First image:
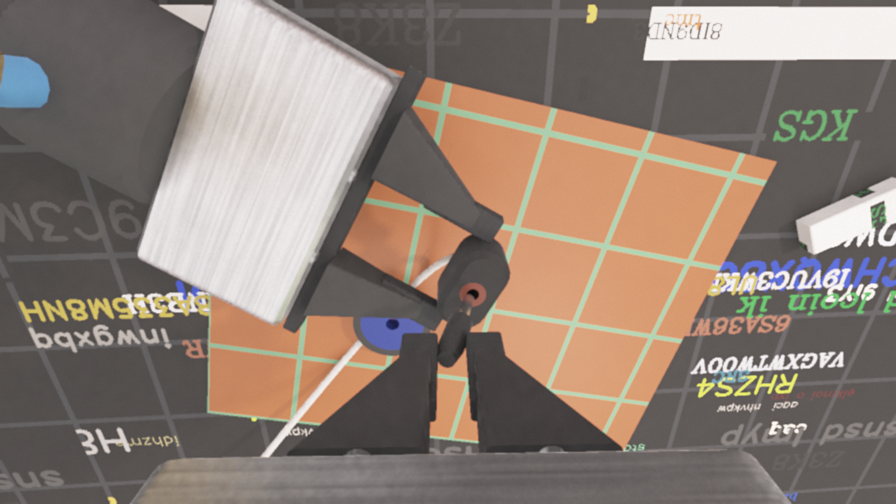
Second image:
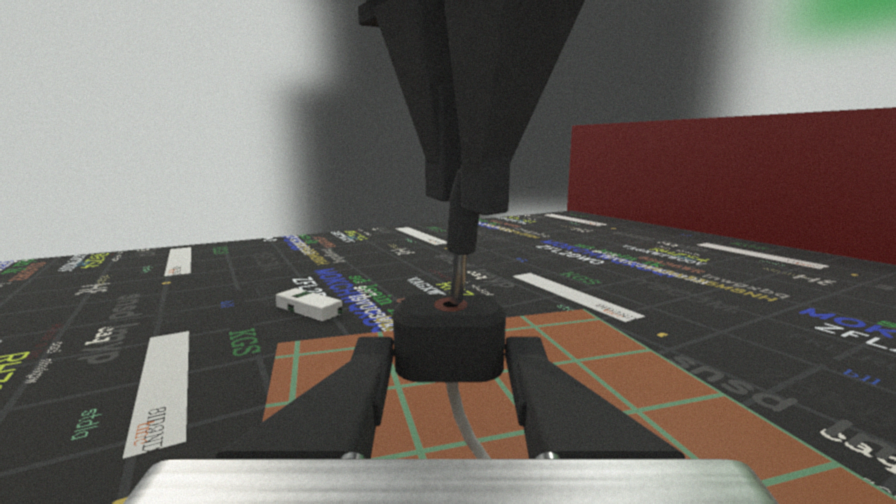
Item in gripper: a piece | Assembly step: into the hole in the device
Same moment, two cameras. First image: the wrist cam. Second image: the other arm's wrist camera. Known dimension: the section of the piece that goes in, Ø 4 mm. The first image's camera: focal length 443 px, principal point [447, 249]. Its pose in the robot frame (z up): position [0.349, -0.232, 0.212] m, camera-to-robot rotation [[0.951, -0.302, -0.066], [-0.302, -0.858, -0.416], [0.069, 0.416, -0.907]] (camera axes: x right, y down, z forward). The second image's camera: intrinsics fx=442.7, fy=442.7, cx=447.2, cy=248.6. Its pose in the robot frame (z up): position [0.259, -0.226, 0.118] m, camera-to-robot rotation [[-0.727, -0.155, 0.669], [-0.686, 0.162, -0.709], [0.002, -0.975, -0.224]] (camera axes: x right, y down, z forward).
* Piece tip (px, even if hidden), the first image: [469, 298]
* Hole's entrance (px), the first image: [472, 294]
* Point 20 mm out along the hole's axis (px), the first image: [476, 324]
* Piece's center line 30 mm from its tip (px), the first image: [453, 342]
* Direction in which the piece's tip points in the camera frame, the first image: [0.21, -0.33, 0.92]
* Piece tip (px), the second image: [456, 301]
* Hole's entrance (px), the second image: [450, 304]
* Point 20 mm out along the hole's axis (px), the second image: [450, 239]
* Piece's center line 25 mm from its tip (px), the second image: [463, 224]
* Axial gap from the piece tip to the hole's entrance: 1.2 mm
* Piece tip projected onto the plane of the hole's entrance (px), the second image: [456, 305]
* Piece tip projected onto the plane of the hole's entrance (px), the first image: [469, 297]
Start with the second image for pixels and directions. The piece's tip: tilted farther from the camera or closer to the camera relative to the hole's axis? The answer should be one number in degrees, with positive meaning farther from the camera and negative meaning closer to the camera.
12
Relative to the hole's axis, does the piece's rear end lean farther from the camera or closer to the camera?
Closer
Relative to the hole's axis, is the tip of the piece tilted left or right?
Left
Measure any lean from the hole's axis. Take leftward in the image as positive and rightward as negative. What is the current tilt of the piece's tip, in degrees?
4°
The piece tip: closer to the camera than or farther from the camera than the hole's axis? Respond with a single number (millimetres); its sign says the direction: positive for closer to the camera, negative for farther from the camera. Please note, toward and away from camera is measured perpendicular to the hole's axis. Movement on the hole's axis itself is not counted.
0.7
